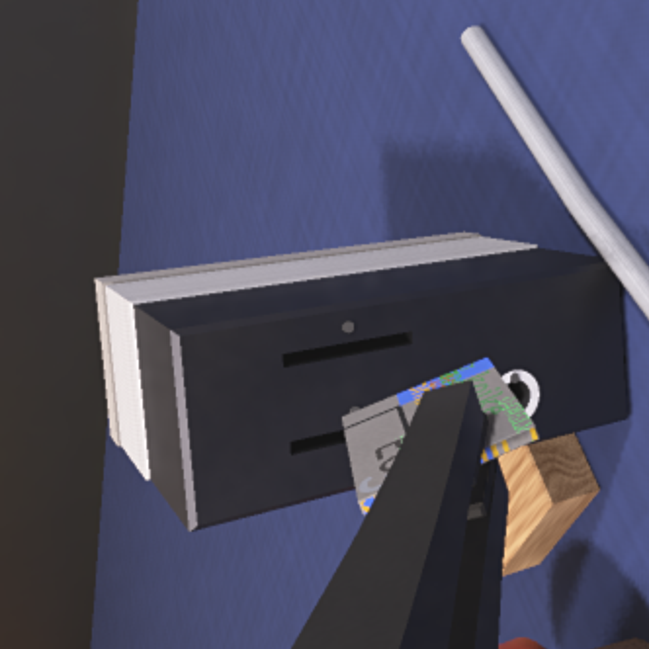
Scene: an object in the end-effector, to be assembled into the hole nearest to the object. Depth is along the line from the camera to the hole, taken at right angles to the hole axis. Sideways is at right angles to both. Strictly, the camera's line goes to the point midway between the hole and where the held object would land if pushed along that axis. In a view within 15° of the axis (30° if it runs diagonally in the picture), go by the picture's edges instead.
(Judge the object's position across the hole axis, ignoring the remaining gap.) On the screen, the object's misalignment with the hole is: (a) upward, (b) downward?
(b) downward
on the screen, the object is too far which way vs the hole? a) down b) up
a
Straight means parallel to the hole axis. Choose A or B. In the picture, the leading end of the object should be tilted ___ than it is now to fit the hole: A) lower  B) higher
A
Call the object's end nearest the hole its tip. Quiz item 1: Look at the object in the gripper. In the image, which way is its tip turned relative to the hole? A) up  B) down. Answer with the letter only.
A
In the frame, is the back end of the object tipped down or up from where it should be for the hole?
down
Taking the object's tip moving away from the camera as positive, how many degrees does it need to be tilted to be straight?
-11°
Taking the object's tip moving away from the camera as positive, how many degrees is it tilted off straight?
11°
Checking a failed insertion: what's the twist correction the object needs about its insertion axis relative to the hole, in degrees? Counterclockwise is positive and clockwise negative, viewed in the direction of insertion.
-16°
